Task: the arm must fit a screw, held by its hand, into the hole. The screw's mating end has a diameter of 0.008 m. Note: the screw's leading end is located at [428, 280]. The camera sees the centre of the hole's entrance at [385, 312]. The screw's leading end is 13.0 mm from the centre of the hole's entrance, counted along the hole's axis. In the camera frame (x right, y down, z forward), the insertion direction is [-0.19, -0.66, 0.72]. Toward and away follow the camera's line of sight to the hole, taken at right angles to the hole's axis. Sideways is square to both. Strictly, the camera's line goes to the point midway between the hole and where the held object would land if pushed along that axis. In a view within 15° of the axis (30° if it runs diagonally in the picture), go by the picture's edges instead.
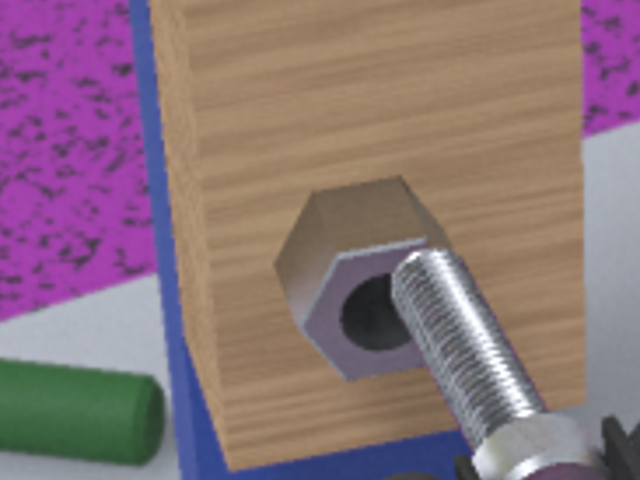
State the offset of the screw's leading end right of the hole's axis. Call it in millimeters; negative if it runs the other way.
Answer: 5.1

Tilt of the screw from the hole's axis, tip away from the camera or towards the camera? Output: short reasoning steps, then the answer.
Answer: Tip at [428, 280]
30 mm back along its center line: [520, 450]
If it were straight, that would be at [507, 467]
The difference has a component of 9.6 px towards the camera
At about 8.4 px/mm, that's 9.6 / 8.4 = 1.1 mm
Its rear end leans asin(1.1 / 30) = 2° that way, so its tip points away from the camera
Final answer: away

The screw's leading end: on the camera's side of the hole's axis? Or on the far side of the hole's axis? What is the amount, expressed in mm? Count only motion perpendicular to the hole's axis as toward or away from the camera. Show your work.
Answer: Tip at [428, 280], hole at [385, 312]
Gap along the axis ≈ 13.0 mm
Pushed straight in, it lands at [397, 207]
Its miss has a component of 92.4 px towards the camera
Scale that way ≈ 8.02 px/mm
Offset = 92.4 / 8.02 = 11.5 mm
Final answer: camera's side, 11.5 mm

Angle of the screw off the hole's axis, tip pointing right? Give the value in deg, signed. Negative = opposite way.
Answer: -3
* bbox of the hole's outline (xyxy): [340, 273, 431, 351]
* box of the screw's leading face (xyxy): [390, 246, 466, 315]
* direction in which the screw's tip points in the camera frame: [-0.23, -0.62, 0.75]
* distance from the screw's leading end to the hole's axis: 12.6 mm
